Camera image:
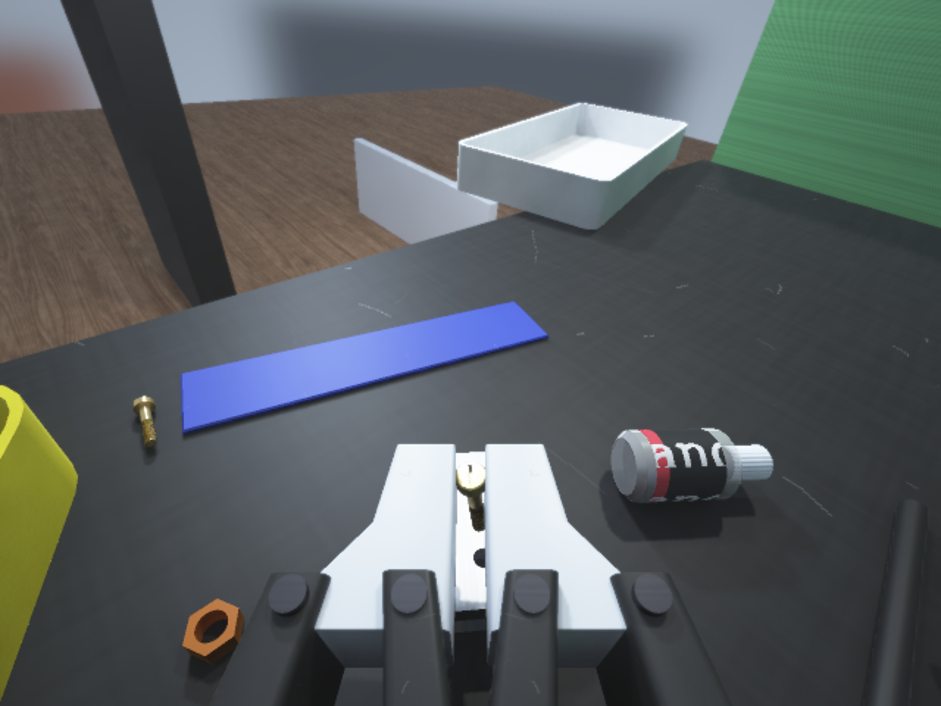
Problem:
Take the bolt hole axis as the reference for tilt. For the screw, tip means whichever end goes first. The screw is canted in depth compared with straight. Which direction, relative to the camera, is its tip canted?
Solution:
Away from the camera
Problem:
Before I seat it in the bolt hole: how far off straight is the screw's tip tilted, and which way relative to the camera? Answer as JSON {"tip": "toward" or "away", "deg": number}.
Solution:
{"tip": "away", "deg": 6}
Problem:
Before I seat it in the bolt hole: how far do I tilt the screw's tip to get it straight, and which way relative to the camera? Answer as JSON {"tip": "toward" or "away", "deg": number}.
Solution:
{"tip": "toward", "deg": 6}
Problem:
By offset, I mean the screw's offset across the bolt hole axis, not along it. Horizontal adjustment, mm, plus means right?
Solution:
2 mm
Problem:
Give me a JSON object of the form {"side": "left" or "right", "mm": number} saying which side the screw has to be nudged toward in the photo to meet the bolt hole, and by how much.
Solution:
{"side": "right", "mm": 2}
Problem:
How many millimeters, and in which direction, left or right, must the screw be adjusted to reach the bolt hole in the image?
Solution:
2 mm, right
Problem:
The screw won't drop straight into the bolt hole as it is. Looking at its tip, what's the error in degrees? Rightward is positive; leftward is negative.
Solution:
+9°
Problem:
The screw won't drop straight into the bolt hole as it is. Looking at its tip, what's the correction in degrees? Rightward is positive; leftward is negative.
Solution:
-9°
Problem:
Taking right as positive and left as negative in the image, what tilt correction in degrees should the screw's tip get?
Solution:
-9°
